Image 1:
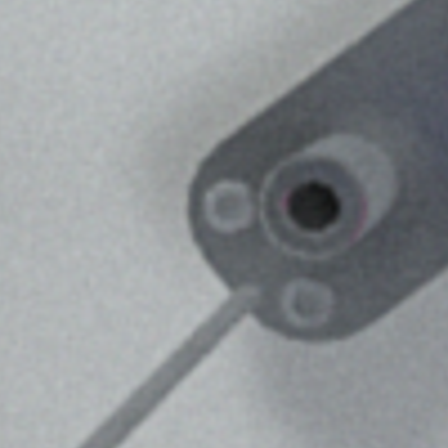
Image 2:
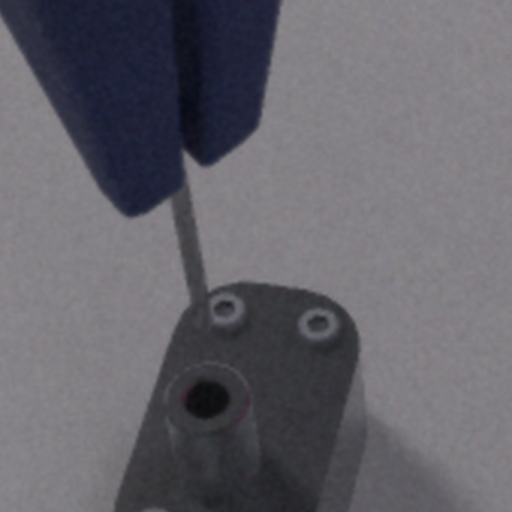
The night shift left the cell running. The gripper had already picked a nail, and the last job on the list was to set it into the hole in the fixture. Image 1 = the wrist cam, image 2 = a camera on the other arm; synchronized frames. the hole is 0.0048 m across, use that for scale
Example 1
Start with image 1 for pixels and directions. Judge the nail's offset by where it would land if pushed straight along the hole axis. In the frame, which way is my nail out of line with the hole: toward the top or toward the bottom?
bottom
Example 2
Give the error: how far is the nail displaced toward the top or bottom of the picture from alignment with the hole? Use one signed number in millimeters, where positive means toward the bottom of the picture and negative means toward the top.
+3 mm
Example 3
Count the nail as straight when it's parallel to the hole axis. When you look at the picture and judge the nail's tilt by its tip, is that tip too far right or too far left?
The tip is too far right.
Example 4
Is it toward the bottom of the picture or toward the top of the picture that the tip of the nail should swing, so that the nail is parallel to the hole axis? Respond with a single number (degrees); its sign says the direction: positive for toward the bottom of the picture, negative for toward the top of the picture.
7
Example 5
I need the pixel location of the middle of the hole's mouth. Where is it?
(312, 207)
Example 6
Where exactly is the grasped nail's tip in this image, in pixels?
(258, 285)
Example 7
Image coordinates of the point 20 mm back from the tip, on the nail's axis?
(166, 377)
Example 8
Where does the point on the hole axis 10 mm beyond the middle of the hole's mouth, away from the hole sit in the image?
(285, 227)
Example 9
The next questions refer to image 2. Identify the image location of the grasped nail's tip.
(206, 332)
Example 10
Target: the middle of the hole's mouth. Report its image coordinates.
(206, 397)
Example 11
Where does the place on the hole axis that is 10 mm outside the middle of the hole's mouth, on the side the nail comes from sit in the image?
(197, 347)
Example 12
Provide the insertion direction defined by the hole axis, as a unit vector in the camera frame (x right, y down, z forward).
[-0.02, 0.63, 0.78]
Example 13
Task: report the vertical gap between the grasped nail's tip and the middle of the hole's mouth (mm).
17
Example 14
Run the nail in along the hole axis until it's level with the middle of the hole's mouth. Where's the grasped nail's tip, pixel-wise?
(222, 420)
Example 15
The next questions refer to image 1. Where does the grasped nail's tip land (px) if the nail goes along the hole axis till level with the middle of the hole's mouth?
(307, 245)
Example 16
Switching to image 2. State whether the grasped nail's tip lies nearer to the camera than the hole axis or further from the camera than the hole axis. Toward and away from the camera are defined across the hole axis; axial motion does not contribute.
Nearer
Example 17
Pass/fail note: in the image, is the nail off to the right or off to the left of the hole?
Off to the right
